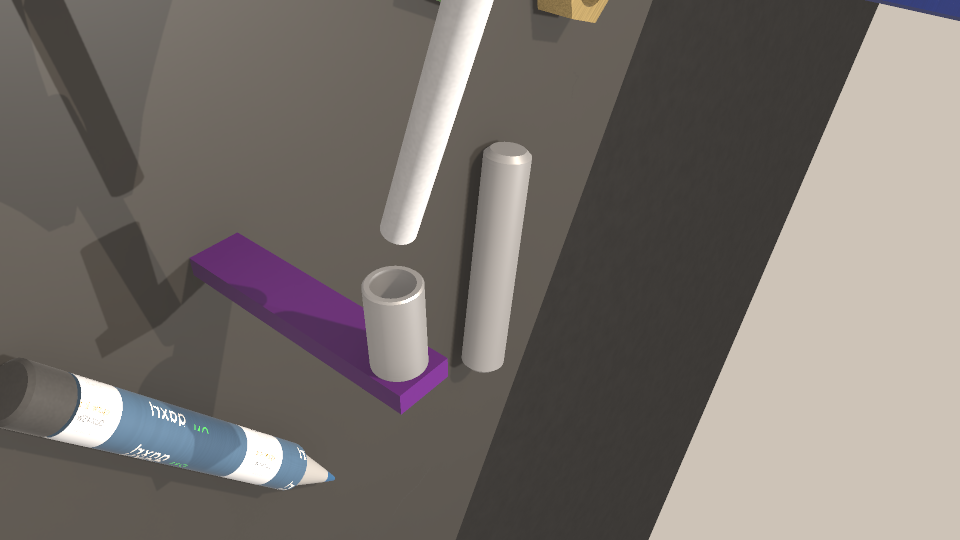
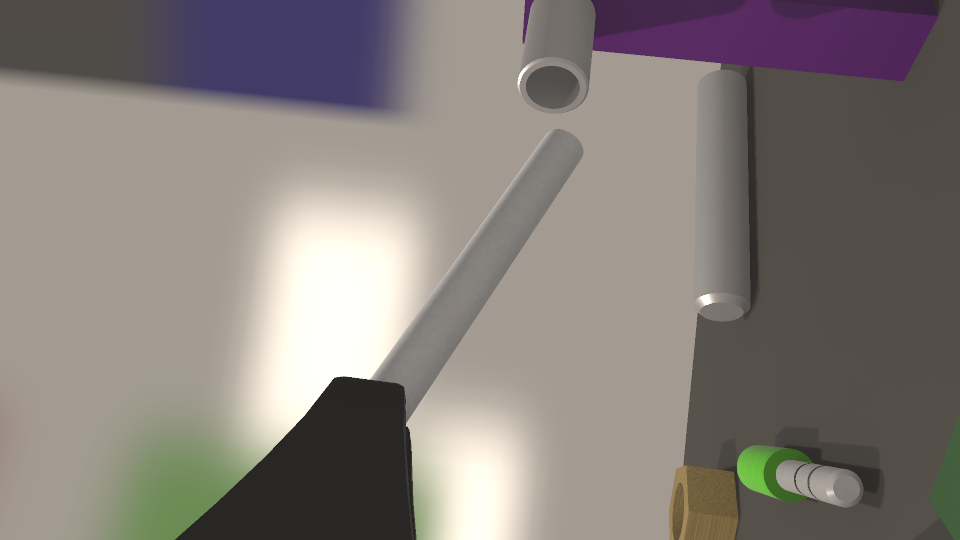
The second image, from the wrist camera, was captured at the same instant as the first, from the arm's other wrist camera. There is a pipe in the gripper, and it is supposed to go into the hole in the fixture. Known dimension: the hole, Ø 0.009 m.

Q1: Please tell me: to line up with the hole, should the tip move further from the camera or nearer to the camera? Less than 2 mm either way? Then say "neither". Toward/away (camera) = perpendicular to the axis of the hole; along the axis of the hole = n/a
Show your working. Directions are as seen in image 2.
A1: Image 2: tip at [563, 146], hole at [552, 87]
Image 1: tip at [398, 230], hole at [392, 283]
Let g be the gap along the axis, d the offset away from image 2's camera, and s the offset to the right in image 2
s ≈ 3.0 mm
In image 2 it looks 9.1 mm out along the axis: 0.64 g + 0.77 d - 0.01 s = 9.1
In image 1 it looks 1.9 mm across the axis (right is positive): 0.74 d - 0.67 s = 1.9
Solving: g = 7.9 mm, d = 5.3 mm
Answer: nearer

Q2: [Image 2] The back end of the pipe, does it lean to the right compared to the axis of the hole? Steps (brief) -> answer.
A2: Tip at [563, 146]
30 mm back along its center line: [476, 273]
If it were straight, that would be at [546, 292]
The difference has a component of 72.8 px to the left
At about 6.95 px/mm, that's 72.8 / 6.95 = 10.5 mm
Its back end leans asin(10.5 / 30) = 20° that way, so its tip points to the right
Answer: no

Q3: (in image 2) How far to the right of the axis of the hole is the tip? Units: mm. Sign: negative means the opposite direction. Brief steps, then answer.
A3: Tip at [563, 146], hole at [552, 87]
Gap along the axis ≈ 8.1 mm
Pushed straight in, it lands at [567, 113]
Its miss has a component of 17.7 px to the right
Scale that way ≈ 5.96 px/mm
Offset = 17.7 / 5.96 = 3.0 mm
Answer: +3.0
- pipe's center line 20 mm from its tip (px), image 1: [421, 154]
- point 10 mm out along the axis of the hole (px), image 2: [547, 128]
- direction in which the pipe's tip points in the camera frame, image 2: [0.48, -0.69, 0.54]
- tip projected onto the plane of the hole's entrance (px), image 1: [401, 264]
